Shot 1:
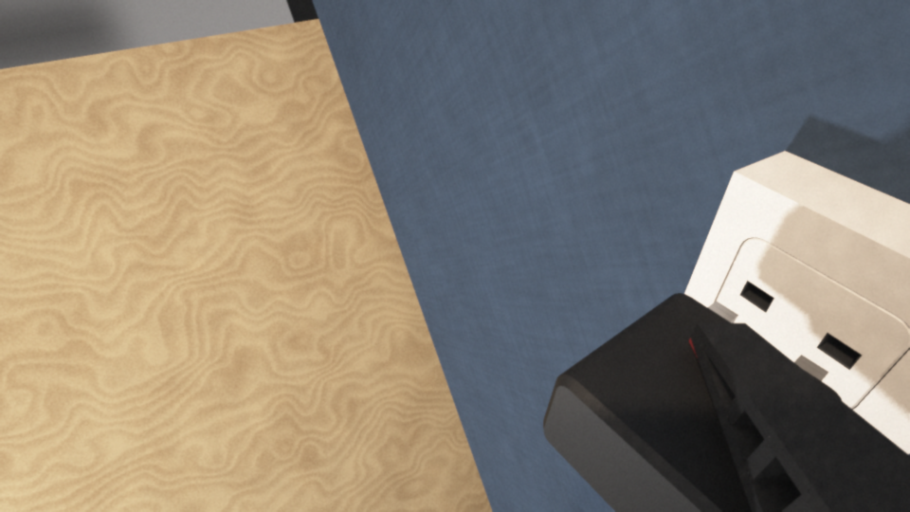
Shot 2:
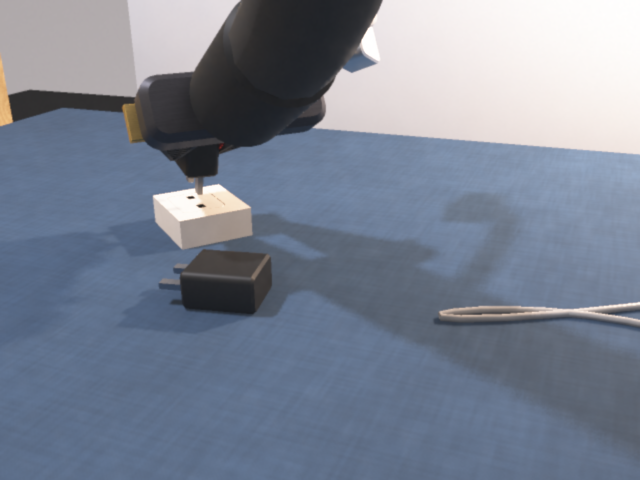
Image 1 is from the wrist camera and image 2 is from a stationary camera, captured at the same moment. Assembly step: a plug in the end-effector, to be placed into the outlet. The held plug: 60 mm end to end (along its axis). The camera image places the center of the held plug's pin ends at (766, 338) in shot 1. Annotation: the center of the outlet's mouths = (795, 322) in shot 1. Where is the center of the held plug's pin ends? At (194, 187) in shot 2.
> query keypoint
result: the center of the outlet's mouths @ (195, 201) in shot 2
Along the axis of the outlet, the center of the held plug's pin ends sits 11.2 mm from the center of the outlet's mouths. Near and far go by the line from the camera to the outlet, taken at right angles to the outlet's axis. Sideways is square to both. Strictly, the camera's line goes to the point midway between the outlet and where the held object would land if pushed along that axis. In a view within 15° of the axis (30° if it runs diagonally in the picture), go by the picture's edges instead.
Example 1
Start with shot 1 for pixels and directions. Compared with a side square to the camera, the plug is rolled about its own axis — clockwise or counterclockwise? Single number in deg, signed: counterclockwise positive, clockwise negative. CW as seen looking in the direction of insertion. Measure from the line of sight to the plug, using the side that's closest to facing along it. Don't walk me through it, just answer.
8
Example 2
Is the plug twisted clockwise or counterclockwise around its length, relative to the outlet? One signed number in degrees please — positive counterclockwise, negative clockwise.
-2
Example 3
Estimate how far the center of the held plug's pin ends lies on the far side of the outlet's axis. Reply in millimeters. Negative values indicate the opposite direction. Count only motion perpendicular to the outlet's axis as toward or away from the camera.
0.3
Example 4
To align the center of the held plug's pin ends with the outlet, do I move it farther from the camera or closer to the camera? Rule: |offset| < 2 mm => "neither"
neither
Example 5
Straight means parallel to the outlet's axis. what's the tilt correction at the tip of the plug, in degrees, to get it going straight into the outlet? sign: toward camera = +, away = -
+6°
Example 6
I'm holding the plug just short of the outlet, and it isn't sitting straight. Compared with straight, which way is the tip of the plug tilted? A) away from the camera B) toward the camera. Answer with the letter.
A
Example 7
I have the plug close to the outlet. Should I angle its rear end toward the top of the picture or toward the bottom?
Top
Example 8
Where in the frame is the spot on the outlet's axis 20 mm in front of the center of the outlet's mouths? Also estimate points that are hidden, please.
(744, 352)
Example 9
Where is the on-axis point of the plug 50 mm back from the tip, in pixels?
(649, 448)
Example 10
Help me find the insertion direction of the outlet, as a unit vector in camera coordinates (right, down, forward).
[0.87, -0.33, 0.36]
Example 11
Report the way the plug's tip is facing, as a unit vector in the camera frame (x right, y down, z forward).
[0.79, -0.37, 0.49]
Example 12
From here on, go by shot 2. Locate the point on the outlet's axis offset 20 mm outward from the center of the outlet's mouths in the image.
(193, 175)
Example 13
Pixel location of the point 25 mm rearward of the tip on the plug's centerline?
(195, 155)
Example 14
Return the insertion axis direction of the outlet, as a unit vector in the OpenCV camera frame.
[0.01, 0.93, 0.38]
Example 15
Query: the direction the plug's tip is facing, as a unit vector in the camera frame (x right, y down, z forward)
[-0.11, 0.88, 0.47]
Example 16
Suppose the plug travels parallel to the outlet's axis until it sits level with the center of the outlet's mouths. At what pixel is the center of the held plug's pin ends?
(195, 201)
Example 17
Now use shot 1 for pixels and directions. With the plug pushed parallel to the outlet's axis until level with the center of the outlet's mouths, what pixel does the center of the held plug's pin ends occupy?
(793, 321)
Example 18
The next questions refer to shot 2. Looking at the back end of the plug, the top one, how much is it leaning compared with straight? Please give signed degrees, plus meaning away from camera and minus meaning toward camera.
-7°
